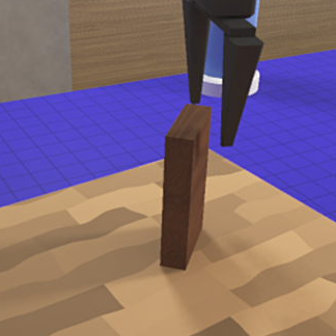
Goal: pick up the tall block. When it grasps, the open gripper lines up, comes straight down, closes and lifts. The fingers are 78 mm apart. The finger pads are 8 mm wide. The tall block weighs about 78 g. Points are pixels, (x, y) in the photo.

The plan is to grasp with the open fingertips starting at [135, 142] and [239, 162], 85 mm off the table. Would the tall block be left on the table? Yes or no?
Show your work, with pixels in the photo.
Way in: clear.
The fingers overlap it by 22 mm from their tips.
Width at the pads: 19 mm
Once gripped, the pads press on it head-on.
Weight: about 78 g
Center of mass: [185, 187], 6 mm horizontally from the middle of where it's gripped
The pads can hold that.
Answer: No
